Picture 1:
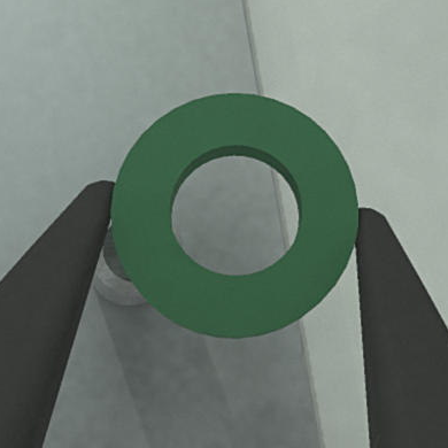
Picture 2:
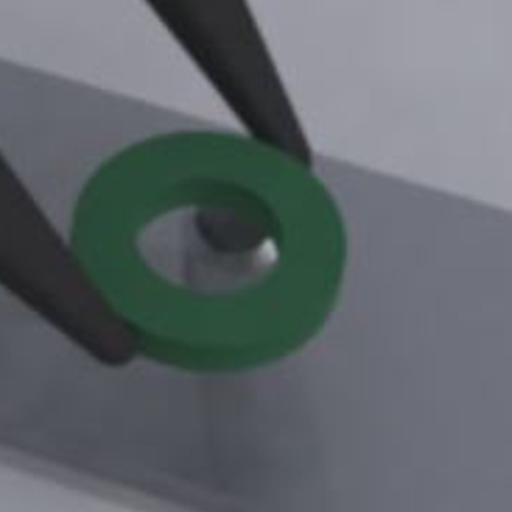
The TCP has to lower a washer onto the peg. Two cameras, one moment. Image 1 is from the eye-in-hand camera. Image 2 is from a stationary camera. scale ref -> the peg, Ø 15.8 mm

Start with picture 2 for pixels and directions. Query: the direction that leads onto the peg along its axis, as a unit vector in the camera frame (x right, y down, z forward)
[0.03, 0.66, 0.75]
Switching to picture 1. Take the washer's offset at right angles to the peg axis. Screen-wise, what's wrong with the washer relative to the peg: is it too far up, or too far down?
It's too far up on the screen.
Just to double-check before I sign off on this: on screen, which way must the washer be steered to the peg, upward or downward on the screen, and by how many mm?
Downward, 3.7 mm
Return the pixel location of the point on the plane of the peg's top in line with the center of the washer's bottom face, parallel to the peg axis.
(223, 229)
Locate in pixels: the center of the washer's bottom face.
(235, 216)
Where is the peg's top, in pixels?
(138, 247)
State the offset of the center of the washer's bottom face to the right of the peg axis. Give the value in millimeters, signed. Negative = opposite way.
14.5
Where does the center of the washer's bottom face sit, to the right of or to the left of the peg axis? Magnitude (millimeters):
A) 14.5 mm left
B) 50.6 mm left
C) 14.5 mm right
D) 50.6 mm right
C
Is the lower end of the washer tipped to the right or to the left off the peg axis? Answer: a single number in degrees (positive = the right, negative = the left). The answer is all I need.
9
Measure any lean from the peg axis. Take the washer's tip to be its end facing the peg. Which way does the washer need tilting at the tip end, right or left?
Left
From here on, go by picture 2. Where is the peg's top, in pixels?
(235, 219)
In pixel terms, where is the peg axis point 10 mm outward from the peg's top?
(234, 181)
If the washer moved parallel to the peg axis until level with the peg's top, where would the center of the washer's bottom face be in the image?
(206, 305)
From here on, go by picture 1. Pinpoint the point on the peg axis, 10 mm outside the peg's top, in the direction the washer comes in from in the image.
(142, 237)
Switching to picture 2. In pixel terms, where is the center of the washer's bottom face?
(205, 262)
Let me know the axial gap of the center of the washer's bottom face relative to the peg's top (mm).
11.5
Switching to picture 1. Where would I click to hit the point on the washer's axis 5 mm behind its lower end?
(236, 210)
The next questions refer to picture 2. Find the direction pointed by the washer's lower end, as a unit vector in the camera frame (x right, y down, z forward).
[-0.07, 0.75, 0.66]
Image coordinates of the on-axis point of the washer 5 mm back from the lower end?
(208, 239)
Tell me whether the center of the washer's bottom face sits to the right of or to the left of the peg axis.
left
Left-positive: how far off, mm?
4.3 mm
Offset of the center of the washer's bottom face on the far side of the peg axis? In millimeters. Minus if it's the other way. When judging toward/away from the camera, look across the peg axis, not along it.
-14.4
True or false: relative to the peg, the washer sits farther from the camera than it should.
False
